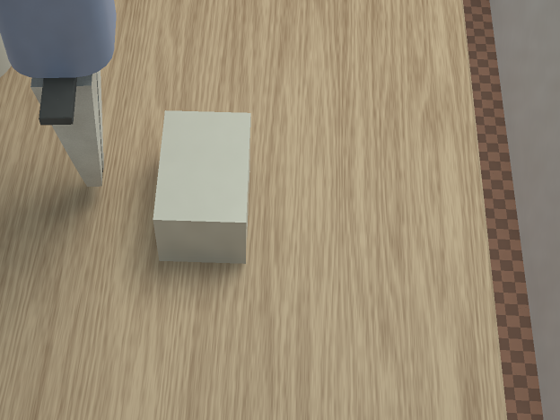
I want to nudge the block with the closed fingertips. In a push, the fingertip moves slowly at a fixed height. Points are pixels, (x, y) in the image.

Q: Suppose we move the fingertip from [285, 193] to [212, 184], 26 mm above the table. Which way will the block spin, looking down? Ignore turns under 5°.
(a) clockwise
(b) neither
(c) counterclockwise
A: b

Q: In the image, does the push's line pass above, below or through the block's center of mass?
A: Through it

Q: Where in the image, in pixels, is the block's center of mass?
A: [205, 186]

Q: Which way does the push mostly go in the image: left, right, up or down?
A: left
